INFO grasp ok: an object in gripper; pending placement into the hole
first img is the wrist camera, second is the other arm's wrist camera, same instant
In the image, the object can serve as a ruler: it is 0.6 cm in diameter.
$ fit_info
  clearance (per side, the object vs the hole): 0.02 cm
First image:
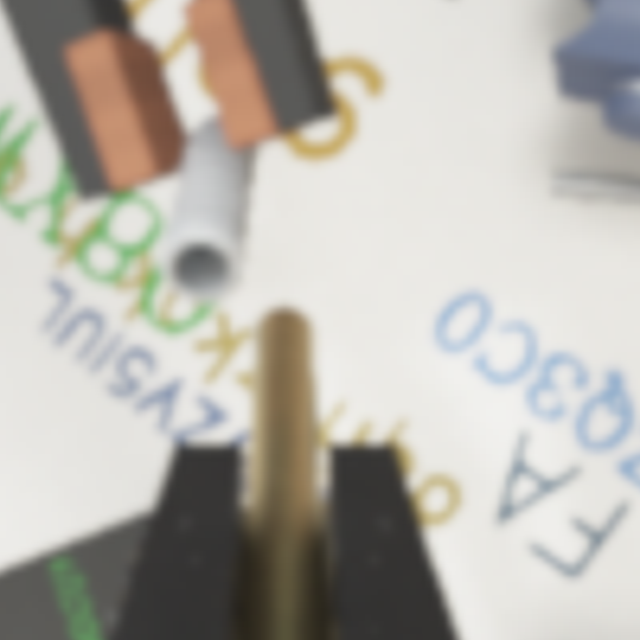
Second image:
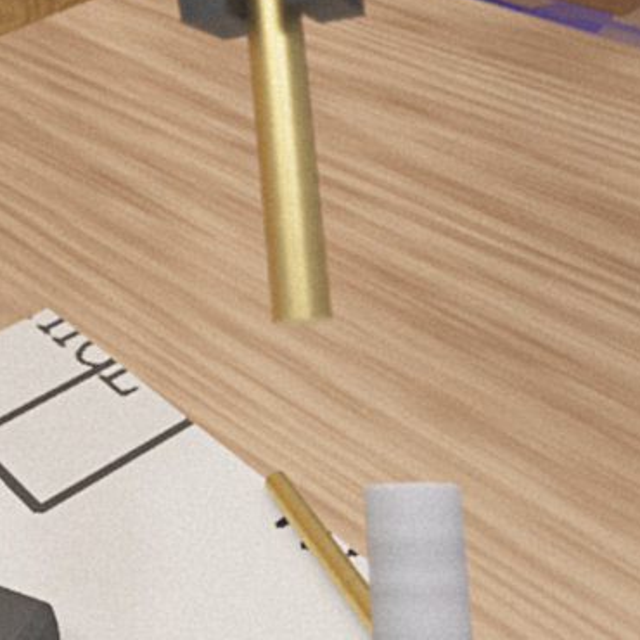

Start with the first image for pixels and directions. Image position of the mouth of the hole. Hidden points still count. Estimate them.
[201, 269]

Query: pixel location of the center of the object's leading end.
[284, 333]

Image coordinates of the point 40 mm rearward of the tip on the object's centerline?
[284, 591]

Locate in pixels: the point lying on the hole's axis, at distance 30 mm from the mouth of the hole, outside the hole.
[172, 431]

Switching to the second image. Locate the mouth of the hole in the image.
[410, 485]

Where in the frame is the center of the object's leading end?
[302, 321]

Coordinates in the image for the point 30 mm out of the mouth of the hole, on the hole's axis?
[387, 171]

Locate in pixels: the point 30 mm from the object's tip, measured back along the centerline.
[275, 35]

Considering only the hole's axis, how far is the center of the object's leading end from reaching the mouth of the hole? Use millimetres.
15.3 mm

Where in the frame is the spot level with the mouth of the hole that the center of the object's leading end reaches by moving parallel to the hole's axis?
[310, 486]

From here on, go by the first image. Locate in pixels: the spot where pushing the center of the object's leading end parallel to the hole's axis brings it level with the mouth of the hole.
[289, 258]

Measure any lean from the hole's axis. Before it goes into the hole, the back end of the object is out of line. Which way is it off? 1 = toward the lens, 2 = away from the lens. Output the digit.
1

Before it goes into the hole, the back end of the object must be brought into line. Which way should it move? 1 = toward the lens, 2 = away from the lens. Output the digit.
2

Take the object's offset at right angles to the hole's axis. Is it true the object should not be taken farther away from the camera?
No

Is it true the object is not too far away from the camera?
Yes
